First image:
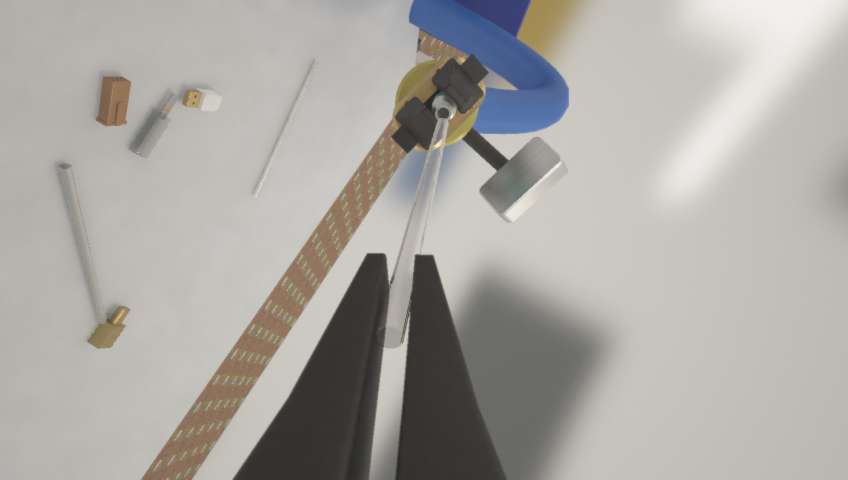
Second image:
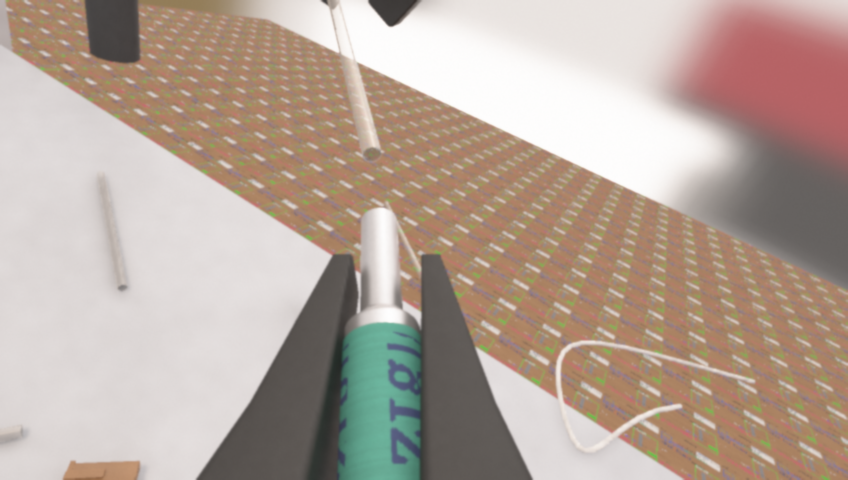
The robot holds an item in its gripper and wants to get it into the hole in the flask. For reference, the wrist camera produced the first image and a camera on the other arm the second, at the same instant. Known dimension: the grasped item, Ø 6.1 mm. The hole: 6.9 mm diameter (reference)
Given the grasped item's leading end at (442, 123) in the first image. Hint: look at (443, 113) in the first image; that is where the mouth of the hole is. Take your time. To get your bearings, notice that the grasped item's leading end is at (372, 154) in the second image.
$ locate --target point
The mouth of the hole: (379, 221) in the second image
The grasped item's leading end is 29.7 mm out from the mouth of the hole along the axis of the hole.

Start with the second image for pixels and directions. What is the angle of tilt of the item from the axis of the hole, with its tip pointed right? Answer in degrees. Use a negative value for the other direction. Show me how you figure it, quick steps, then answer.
Tip at (372, 154)
50 mm back along its center line: (352, 76)
If it were straight, that would be at (370, 82)
The difference has a component of 18.2 px left
At about 2.59 px/mm, that's 18.2 / 2.59 = 7.0 mm
Its rear end leans asin(7.0 / 50) = 8° that way, so its tip points right
Answer: 8
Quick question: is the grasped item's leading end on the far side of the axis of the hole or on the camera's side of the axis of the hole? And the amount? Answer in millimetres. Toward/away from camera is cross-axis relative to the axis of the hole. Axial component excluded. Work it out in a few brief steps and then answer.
Tip at (372, 154), hole at (379, 221)
Gap along the axis ≈ 29.7 mm
Pushed straight in, it lands at (373, 217)
Its miss has a component of 4.3 px towards the camera
Scale that way ≈ 2.78 px/mm
Offset = 4.3 / 2.78 = 1.5 mm
Answer: 1.5 mm to the camera's side
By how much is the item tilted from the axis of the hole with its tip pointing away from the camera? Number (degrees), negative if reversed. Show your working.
Tip at (372, 154)
50 mm back along its center line: (352, 76)
If it were straight, that would be at (370, 82)
The difference has a component of 7.2 px towards the camera
At about 2.48 px/mm, that's 7.2 / 2.48 = 2.9 mm
Its rear end leans asin(2.9 / 50) = 3° that way, so its tip points away from the camera
Answer: 3
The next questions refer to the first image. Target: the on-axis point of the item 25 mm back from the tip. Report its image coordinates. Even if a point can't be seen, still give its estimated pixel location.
(439, 137)
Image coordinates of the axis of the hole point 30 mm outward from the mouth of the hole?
(442, 119)
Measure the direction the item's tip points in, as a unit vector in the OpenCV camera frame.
[0.10, -0.49, 0.87]
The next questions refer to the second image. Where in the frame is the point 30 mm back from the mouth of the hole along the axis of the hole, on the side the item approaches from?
(377, 158)
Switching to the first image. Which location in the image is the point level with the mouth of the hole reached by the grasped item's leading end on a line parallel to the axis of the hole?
(443, 117)
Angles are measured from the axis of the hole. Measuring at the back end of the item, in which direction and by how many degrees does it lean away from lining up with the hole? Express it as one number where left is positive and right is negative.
+3°
